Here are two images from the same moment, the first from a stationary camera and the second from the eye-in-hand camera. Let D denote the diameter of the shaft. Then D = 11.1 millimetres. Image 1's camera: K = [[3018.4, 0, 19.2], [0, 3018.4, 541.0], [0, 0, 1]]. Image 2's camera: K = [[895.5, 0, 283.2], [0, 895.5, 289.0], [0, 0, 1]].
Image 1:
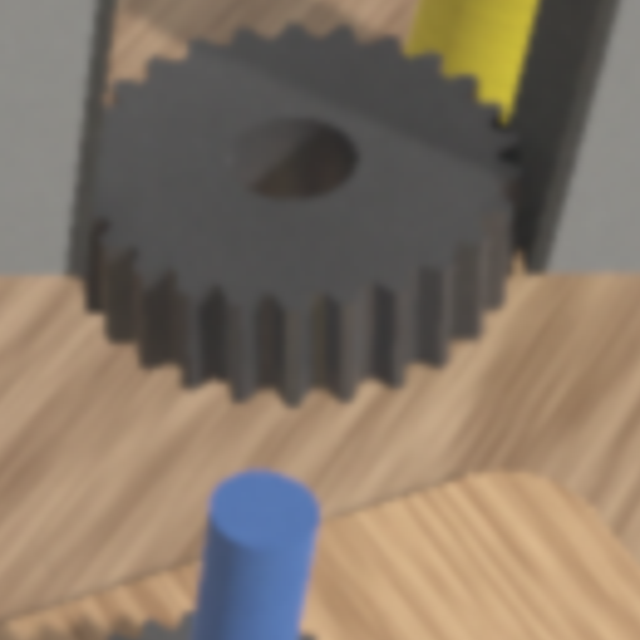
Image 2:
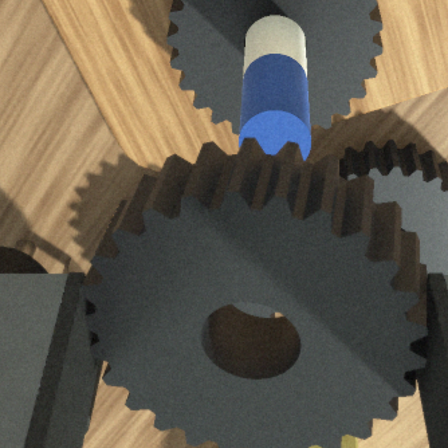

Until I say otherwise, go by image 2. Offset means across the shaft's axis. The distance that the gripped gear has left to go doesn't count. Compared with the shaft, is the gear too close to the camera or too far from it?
Too far

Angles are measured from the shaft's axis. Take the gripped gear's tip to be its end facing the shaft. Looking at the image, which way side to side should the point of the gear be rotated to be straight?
Left
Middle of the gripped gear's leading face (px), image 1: [293, 256]
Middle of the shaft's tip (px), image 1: [264, 509]
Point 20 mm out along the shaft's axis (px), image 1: [288, 360]
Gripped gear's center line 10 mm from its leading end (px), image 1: [293, 170]
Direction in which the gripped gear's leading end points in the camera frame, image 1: [0.07, 0.69, 0.72]
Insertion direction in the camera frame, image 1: [-0.06, 0.70, 0.72]
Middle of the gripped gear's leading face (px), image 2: [264, 281]
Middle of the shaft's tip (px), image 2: [275, 143]
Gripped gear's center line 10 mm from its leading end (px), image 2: [252, 334]
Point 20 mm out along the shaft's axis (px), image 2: [274, 216]
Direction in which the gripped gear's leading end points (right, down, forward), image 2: [0.12, -0.61, 0.78]
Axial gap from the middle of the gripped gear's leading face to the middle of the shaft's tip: 33 mm
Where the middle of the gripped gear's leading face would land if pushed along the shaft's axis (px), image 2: [266, 146]
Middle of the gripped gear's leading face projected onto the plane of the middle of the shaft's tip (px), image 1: [252, 514]

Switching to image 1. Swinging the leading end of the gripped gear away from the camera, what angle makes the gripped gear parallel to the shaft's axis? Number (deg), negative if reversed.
-1

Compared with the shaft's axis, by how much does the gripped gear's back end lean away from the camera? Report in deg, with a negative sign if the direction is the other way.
-1
